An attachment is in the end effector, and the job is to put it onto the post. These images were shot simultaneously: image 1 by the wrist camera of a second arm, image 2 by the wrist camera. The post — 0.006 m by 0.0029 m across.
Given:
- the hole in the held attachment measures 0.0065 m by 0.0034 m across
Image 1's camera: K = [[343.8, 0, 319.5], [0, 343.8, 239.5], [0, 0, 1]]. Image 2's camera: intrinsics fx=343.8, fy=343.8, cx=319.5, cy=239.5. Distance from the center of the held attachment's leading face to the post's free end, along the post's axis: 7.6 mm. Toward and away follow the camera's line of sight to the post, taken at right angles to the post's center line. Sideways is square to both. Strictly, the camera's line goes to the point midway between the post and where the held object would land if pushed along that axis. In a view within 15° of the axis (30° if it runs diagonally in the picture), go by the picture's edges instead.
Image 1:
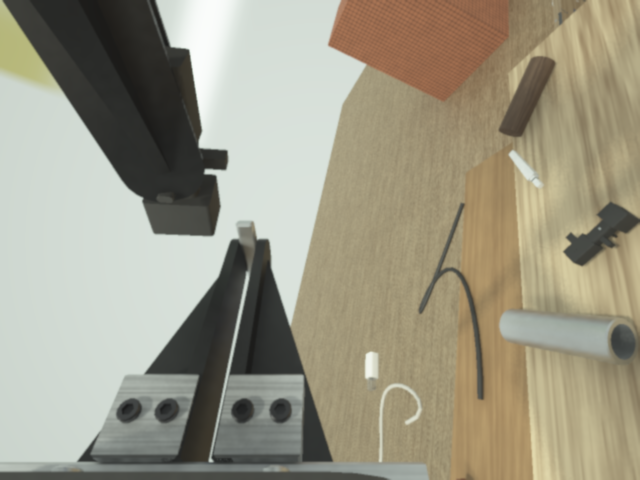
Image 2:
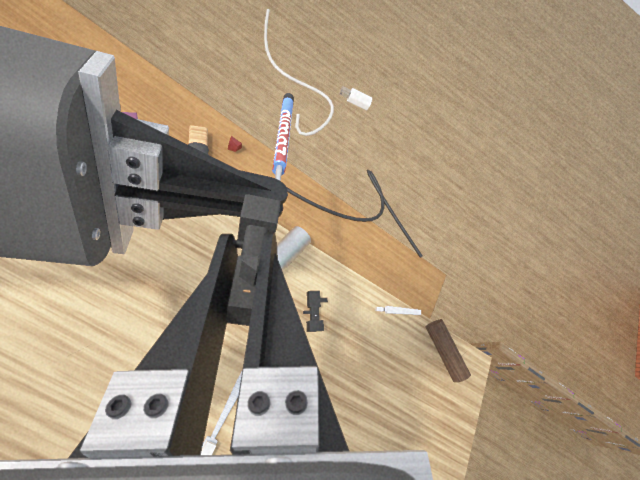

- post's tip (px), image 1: (244, 222)
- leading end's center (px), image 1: (188, 219)
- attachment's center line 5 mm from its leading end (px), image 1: (185, 206)
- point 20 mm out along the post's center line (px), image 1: (233, 170)
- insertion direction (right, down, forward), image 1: [0.00, 0.67, 0.74]
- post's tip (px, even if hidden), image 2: (271, 224)
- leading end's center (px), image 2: (260, 210)
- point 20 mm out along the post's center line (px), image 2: (266, 259)
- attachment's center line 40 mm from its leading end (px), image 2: (244, 302)
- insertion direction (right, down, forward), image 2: [0.00, -0.73, 0.68]
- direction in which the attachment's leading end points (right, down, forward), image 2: [0.03, -0.80, 0.60]
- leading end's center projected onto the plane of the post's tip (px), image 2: (262, 198)
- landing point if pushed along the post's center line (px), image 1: (195, 237)

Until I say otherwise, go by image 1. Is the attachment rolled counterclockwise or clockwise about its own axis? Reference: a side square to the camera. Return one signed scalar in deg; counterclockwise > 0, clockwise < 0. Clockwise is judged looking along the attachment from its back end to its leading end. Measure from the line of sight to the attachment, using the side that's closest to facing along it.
-20

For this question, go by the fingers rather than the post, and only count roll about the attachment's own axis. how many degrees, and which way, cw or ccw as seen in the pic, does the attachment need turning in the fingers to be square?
16° ccw

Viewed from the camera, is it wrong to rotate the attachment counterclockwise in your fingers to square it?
No

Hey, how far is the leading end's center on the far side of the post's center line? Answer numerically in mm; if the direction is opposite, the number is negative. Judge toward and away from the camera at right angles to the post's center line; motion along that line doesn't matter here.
-0.8

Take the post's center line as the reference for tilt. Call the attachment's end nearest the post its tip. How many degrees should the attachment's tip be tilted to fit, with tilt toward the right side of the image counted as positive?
6°

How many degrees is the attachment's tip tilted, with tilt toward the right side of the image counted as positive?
-6°

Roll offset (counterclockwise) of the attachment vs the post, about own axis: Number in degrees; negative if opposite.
0

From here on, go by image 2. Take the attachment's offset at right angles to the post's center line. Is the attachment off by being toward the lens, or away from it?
Toward the lens, 14.6 mm.

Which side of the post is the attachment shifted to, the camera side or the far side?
The camera side, 14.6 mm.
